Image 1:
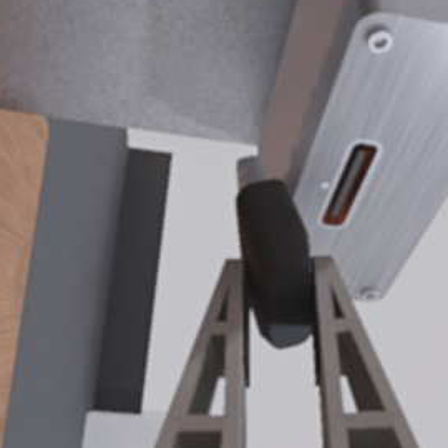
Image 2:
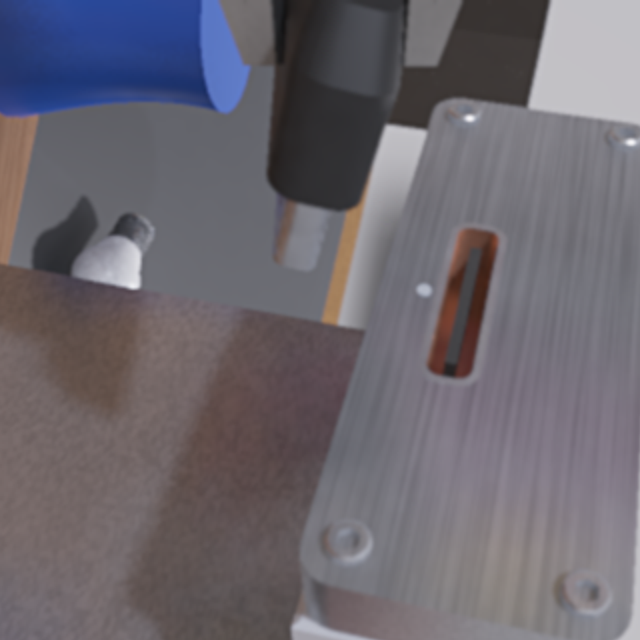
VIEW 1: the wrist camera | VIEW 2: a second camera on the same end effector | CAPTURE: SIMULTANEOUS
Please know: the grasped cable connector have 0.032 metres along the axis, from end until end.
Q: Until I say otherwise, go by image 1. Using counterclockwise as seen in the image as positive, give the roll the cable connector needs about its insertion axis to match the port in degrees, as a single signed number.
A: -14

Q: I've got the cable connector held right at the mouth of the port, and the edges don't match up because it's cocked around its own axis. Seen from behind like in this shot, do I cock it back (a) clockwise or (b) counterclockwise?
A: a

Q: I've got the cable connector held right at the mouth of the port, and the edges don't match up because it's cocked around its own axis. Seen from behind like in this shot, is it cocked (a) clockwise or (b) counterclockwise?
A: b

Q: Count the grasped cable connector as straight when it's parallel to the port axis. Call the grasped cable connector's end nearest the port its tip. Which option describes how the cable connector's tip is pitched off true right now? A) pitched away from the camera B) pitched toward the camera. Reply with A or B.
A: A

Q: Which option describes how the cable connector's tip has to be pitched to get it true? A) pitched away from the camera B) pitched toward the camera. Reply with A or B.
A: B

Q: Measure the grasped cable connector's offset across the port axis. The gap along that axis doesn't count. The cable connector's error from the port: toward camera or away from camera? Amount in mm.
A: Toward camera, 8.9 mm.

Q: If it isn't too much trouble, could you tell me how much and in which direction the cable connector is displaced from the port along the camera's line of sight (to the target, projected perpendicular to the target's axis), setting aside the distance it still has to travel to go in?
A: 8.9 mm toward the camera

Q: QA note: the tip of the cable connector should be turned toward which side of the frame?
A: Right

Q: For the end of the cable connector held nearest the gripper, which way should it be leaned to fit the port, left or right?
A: left

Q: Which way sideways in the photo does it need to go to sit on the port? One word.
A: right

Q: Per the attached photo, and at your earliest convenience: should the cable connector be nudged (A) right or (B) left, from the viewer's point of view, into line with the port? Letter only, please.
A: A
